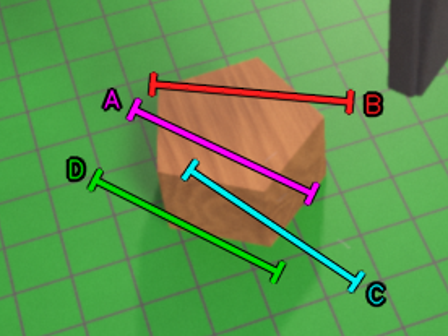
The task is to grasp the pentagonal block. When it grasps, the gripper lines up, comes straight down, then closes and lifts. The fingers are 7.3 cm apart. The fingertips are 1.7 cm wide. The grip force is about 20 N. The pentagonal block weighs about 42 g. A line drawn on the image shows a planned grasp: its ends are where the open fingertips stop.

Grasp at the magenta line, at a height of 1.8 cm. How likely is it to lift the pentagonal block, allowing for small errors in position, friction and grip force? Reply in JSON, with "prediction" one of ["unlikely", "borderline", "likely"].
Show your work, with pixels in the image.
Open fingertips: (134, 109) and (311, 193)
Way in: clear.
The fingers overlap it by 1.4 cm from their tips.
Width at the pads: 5.4 cm
Once gripped, the pads press on it head-on.
Weight: about 42 g
Center of mass: (236, 152), 0.4 cm horizontally from the middle of where it's gripped
The pads can hold that.
Answer: {"prediction": "likely"}
